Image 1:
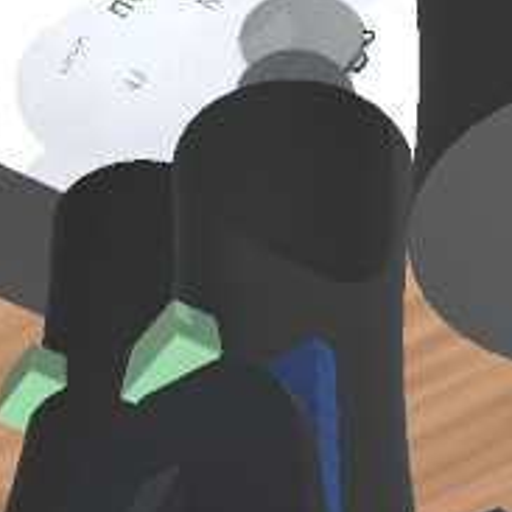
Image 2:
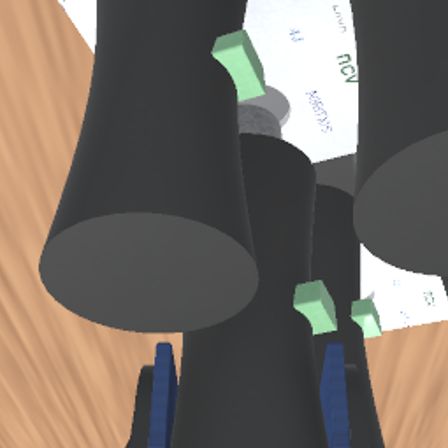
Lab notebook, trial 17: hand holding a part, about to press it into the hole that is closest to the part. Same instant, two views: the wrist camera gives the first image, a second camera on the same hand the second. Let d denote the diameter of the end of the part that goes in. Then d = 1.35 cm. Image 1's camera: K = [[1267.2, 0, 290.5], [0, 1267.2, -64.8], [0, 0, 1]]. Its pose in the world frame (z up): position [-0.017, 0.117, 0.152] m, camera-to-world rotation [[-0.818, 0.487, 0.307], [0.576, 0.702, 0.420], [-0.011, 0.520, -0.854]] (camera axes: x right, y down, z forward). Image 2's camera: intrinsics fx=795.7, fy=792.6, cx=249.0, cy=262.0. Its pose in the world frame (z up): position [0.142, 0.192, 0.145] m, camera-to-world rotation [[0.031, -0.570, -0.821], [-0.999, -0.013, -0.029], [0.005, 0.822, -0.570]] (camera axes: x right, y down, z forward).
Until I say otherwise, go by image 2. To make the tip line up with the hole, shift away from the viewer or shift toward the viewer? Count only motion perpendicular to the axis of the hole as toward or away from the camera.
away

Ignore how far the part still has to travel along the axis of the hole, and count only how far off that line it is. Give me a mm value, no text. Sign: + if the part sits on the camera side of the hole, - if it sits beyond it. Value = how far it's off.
2.0

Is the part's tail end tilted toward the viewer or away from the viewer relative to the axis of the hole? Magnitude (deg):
0°
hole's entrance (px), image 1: (301, 44)
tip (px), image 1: (295, 94)
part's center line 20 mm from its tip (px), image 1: (291, 222)
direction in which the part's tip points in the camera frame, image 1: [0.02, -0.52, 0.85]
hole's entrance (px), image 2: (253, 113)
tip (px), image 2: (245, 129)
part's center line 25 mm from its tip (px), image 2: (246, 236)
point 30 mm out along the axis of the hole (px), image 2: (254, 238)
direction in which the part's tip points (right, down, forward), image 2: [-0.01, -0.82, 0.58]
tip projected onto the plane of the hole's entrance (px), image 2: (245, 106)
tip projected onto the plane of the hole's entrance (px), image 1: (295, 61)

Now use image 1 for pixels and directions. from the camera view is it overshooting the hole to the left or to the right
to the left

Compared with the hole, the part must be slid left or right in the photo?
Right
